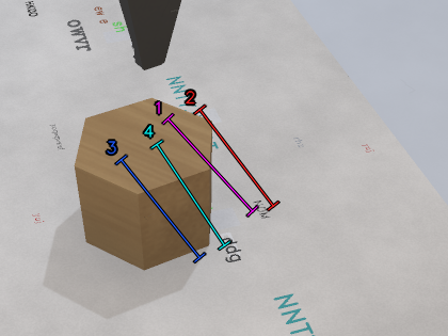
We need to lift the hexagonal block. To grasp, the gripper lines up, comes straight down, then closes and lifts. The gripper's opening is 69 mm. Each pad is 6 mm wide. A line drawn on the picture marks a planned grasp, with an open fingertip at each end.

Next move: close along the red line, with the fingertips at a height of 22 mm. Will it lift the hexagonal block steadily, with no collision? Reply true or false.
false
